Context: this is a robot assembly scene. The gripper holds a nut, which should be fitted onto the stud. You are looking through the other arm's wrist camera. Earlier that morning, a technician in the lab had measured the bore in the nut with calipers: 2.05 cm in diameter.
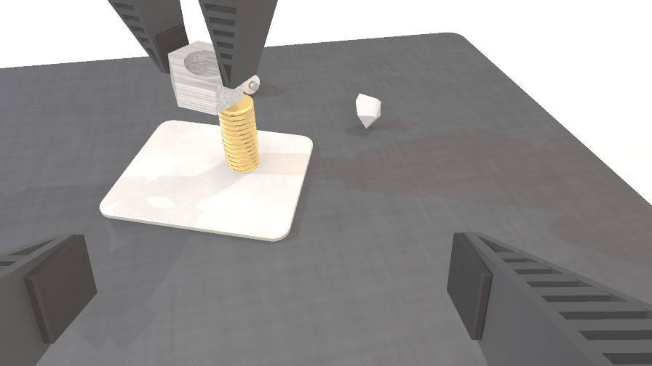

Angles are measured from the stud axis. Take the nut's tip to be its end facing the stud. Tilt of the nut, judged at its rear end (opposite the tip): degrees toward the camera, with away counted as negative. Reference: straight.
9.8°
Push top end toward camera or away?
away
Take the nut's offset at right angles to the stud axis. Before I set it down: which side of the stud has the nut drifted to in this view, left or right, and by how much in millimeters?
Left, 12.7 millimeters
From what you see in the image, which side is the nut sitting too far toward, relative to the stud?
The left
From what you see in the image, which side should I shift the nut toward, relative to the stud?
The right
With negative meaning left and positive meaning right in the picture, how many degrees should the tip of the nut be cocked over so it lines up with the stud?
6.8°
